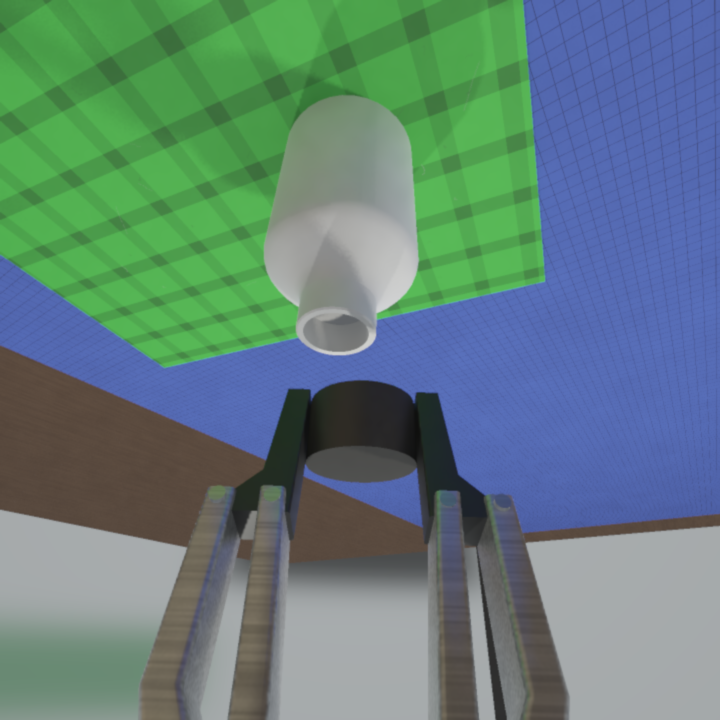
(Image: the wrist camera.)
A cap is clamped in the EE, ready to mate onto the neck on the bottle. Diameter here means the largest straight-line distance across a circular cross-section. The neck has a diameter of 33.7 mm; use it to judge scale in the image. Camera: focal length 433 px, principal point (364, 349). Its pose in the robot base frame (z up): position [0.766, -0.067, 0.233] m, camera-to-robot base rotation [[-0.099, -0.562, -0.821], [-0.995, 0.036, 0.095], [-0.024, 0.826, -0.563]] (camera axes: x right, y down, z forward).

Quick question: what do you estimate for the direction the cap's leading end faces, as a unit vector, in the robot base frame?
[0.01, 0.00, -1.00]
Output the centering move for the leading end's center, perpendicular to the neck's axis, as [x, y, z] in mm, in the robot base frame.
[-0.1, 12.1, 0.0]
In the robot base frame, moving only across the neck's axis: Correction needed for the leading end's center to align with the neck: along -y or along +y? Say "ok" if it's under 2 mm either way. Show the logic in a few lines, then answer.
Move right ≈ -12.0 mm, along [-0.16, -0.99, 0.00]
Move to the far side ≈ 2.0 mm, along [-0.99, 0.16, 0.00]
y: -12.0 × -0.99 + 2.0 × 0.16 = 12.2 mm
=> +y
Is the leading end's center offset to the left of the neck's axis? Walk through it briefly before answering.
Leading end at (362, 404), neck at (336, 333)
Gap along the axis ≈ 33.6 mm
Pushed straight on, it lands at (364, 332)
Its miss has a component of 28.6 px right
Scale that way ≈ 2.39 px/mm
Offset = 28.6 / 2.39 = 12.0 mm
=> no
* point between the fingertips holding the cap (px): (362, 405)
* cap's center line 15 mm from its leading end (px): (361, 443)
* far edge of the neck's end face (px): (335, 355)
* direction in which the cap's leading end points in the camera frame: [0.02, -0.83, 0.55]
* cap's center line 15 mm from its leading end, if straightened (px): (361, 442)
